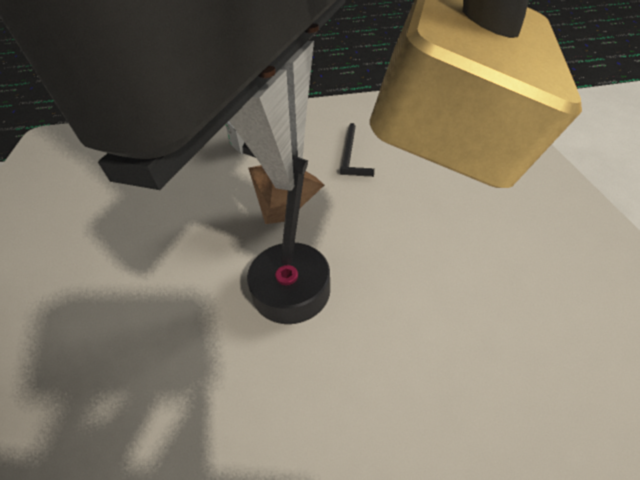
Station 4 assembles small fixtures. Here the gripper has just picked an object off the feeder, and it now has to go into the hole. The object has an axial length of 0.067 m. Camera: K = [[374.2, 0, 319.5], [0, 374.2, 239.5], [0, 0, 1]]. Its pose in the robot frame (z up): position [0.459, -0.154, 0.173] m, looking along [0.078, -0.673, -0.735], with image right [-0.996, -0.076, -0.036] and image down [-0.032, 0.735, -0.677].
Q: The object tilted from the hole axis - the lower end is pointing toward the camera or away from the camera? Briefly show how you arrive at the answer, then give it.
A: If it were straight, the object would be seen about 40° from end-on
It's seen about 36° from end-on
Its tail end leans 40 - 36 = 4° toward the camera, so its lower end points away from the camera
=> away
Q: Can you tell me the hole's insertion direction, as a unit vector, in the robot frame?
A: [0.00, 0.00, -1.00]
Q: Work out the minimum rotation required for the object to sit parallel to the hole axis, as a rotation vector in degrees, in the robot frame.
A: [3, 10, 0]
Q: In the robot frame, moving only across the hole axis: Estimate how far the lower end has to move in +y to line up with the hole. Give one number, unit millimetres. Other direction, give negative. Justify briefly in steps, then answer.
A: Move right ≈ -0.9 mm, along [-0.97, -0.26, 0.00]
Move away from the camera ≈ -3.0 mm, along [0.26, -0.97, 0.00]
y: -0.9 × -0.26 + -3.0 × -0.97 = 3.1 mm
=> 3.1
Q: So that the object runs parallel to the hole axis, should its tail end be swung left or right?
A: left
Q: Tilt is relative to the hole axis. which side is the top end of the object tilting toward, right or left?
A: right
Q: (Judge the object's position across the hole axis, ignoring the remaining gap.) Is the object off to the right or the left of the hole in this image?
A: The right
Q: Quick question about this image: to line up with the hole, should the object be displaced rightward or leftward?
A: It should be displaced leftward.
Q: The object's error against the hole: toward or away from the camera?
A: Away
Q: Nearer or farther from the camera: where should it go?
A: nearer
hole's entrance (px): (286, 273)
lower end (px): (286, 261)
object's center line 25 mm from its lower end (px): (290, 229)
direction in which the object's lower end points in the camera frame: [-0.14, 0.63, 0.77]
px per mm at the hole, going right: 1.9
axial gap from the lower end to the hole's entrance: 6.1 mm
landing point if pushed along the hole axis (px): (287, 268)
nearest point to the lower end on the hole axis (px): (285, 266)
